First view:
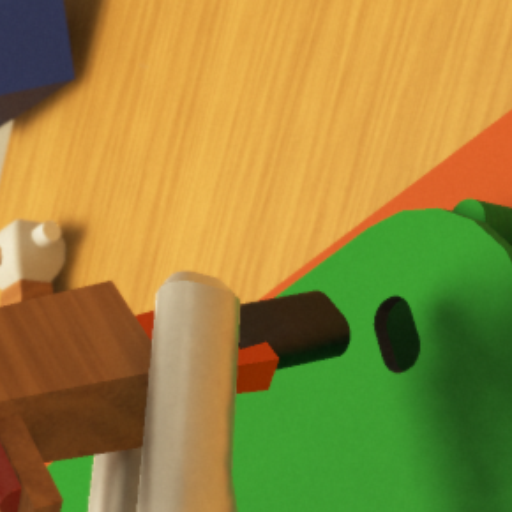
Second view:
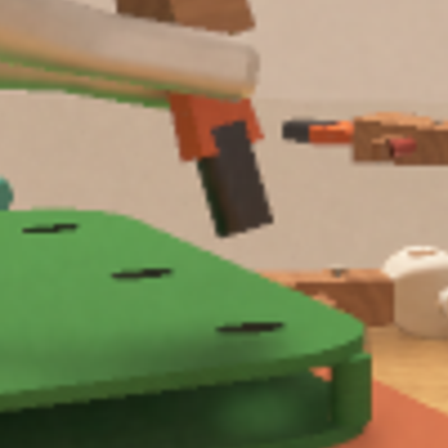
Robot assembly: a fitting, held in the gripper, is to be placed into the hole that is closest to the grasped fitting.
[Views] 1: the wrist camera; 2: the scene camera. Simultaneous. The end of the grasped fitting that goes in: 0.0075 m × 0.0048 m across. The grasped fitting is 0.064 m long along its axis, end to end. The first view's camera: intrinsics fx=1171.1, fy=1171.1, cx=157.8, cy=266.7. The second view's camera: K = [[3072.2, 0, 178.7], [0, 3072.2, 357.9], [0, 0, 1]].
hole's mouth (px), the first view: (396, 334)
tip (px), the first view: (329, 322)
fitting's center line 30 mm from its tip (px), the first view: (55, 377)
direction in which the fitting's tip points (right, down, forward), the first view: [0.88, -0.14, 0.45]
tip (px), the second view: (246, 230)
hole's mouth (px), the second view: (250, 328)
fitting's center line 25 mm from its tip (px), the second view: (187, 26)
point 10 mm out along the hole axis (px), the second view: (247, 245)
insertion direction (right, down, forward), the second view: [0.04, 0.97, 0.22]
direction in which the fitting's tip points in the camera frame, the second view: [0.28, 0.96, 0.06]
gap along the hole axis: 12 mm
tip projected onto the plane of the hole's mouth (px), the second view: (250, 333)
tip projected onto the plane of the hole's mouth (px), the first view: (415, 333)
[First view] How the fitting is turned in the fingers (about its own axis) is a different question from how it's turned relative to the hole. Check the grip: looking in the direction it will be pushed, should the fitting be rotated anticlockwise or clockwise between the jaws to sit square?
It should be rotated clockwise between the jaws.
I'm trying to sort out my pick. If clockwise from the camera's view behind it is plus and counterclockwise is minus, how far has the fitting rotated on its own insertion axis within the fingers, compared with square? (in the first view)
-23.8°
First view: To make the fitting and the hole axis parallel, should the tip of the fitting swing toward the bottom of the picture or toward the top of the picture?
down
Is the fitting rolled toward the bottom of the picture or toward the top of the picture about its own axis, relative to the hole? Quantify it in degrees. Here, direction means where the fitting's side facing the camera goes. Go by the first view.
up, 23.2 degrees
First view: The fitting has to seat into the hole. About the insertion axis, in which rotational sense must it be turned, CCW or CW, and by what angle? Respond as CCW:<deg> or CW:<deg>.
CW:23.2
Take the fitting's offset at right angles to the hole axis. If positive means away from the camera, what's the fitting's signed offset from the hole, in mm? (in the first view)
-3 mm
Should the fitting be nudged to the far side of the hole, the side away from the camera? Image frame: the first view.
Yes
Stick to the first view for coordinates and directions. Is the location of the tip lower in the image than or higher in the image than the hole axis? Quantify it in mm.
0 mm
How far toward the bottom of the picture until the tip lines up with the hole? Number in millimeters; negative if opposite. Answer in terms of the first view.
0
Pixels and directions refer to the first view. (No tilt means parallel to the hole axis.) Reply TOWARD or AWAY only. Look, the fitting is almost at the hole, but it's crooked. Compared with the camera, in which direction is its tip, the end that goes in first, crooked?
TOWARD
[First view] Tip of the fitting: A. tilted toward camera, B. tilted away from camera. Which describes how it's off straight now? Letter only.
A
